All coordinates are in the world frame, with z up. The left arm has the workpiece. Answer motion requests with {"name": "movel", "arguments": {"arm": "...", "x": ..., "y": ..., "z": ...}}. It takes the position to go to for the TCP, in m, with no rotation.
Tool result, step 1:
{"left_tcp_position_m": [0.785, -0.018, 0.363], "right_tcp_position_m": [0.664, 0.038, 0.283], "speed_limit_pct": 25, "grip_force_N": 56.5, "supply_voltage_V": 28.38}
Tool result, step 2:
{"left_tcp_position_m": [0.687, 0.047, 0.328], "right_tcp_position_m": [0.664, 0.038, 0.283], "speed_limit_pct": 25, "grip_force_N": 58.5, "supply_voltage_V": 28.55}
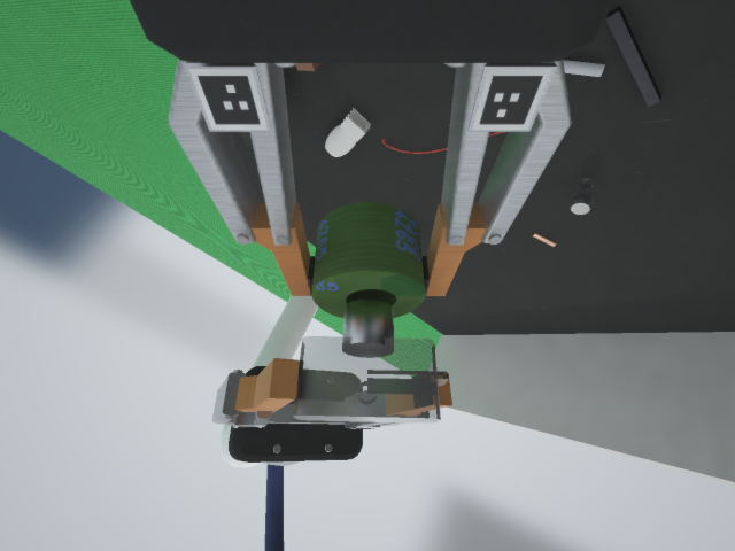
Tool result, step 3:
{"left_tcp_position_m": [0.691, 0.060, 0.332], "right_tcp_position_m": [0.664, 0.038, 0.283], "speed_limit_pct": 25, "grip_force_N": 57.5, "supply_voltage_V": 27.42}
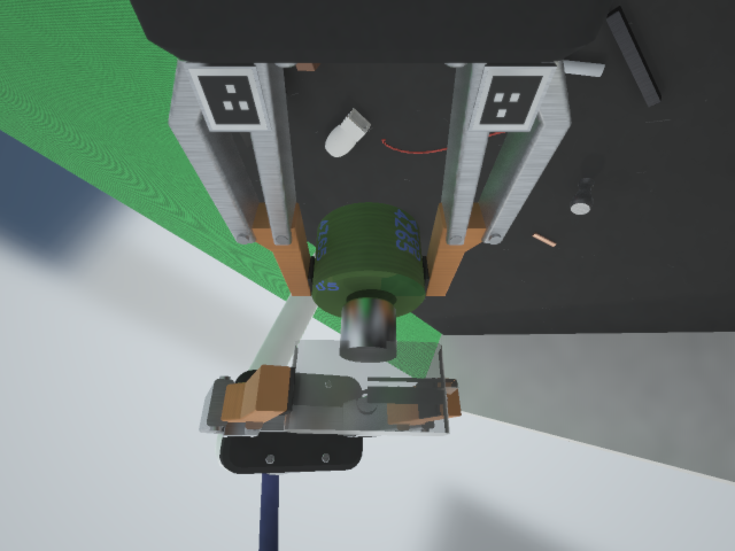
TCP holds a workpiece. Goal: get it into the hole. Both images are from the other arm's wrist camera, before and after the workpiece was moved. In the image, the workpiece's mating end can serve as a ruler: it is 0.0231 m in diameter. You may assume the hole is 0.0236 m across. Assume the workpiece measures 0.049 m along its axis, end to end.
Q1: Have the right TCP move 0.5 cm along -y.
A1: {"name": "movel", "arguments": {"arm": "right", "x": 0.664, "y": 0.033, "z": 0.283}}
